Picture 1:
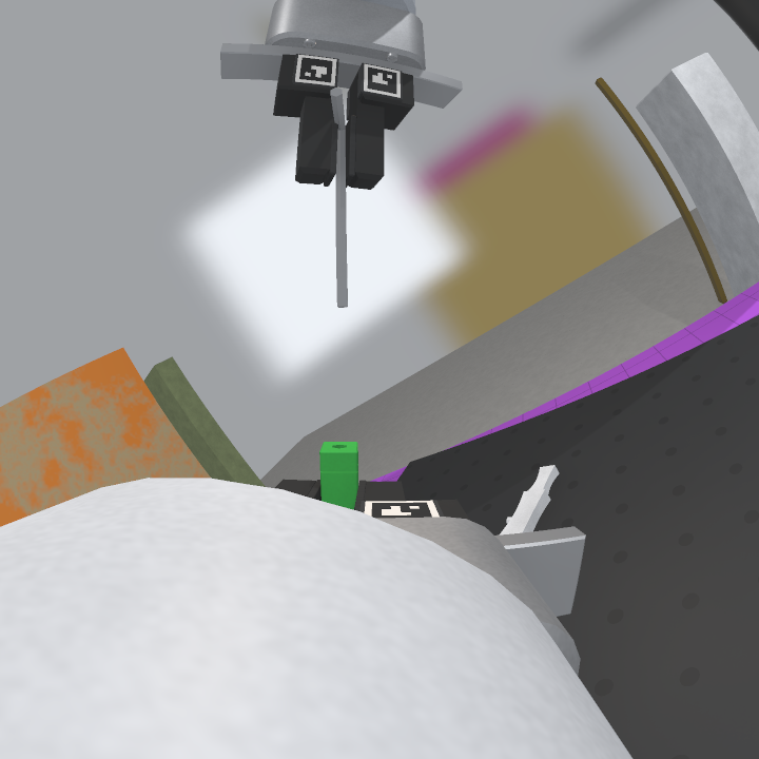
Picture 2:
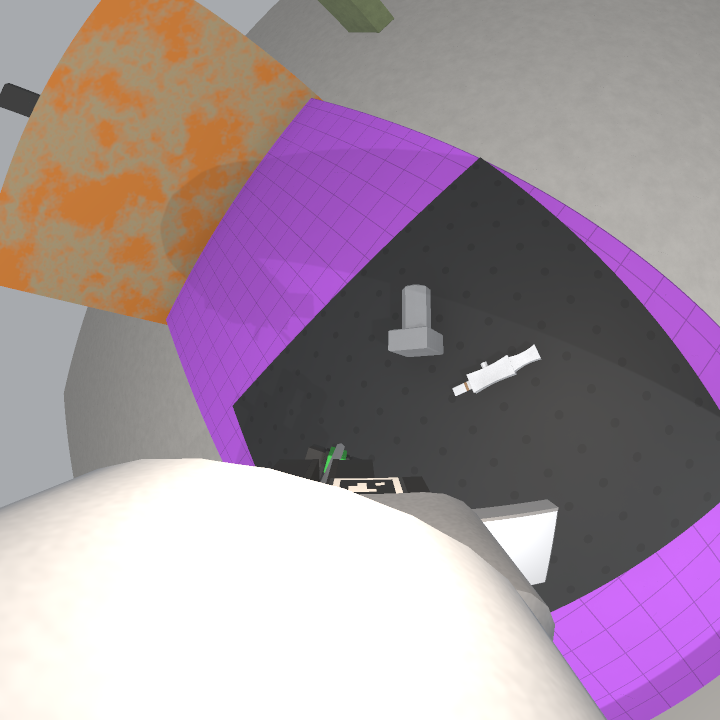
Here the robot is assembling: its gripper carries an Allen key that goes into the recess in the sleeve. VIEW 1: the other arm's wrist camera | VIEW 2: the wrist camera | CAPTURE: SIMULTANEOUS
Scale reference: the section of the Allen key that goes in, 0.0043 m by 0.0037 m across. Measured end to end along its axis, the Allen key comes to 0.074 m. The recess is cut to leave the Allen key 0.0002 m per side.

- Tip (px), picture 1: [342, 307]
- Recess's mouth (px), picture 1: [339, 446]
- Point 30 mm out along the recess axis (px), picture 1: [338, 346]
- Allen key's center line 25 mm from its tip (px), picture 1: [341, 238]
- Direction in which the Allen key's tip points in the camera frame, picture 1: [0.03, 0.99, 0.10]
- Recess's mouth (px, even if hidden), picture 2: [334, 466]
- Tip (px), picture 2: [340, 447]
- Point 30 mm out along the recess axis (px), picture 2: [330, 482]
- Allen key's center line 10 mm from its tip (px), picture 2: [338, 452]
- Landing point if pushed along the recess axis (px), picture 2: [344, 430]
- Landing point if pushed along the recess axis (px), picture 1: [343, 429]
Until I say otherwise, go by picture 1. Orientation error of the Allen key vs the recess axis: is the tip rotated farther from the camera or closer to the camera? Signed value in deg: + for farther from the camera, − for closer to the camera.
0
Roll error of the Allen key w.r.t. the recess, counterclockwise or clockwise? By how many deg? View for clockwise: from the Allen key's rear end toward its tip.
Hard to tell from this view: probably between 24 degrees clockwise and 11 degrees counterclockwise. A closer look or another angle would help.
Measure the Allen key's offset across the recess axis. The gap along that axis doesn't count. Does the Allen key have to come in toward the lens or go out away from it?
in
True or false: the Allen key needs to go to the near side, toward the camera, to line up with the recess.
True
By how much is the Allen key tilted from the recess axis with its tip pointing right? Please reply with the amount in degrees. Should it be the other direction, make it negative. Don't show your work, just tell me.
2
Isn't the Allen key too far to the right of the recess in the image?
Yes
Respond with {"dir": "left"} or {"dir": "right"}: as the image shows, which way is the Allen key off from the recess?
{"dir": "right"}
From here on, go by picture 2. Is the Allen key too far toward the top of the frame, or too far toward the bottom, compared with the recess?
Too far toward the top
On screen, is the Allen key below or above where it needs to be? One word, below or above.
above
